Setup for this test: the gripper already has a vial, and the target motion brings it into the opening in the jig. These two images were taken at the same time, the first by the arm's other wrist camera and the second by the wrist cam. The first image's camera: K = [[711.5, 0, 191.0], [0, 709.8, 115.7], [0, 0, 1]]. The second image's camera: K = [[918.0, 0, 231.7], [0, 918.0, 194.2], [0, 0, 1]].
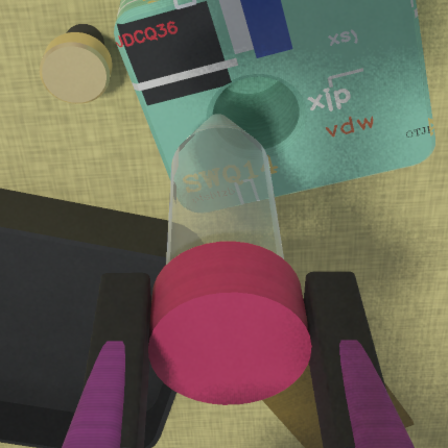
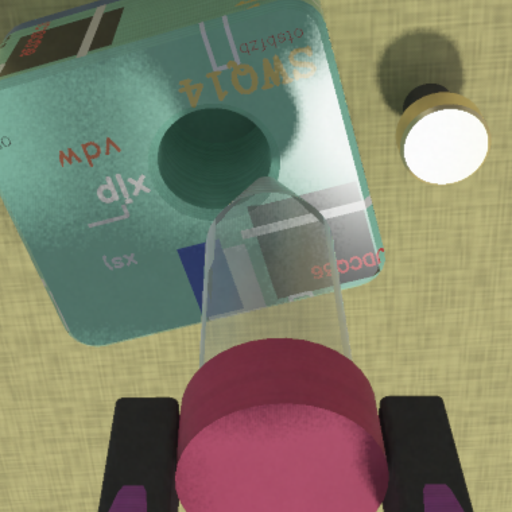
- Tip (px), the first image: (217, 123)
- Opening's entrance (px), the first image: (256, 118)
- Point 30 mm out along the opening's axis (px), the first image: (264, 178)
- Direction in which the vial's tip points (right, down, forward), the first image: [0.01, -0.51, 0.86]
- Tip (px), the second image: (266, 188)
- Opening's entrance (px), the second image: (214, 164)
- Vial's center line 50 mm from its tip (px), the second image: (274, 335)
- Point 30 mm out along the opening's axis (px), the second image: (210, 235)
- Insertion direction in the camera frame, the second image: [0.01, -0.49, 0.87]
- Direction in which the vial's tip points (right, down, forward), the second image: [0.01, -0.51, 0.86]
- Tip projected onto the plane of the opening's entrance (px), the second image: (265, 174)
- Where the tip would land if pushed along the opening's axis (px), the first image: (217, 110)
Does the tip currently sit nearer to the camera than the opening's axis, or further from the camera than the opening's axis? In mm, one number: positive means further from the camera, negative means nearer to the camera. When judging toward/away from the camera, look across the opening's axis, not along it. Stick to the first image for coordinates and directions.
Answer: -3.8
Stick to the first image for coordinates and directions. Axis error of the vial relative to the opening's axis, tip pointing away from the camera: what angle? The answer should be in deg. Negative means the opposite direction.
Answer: 1
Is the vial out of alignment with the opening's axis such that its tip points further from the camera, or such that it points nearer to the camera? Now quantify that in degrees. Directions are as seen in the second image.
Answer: Nearer, 1 deg
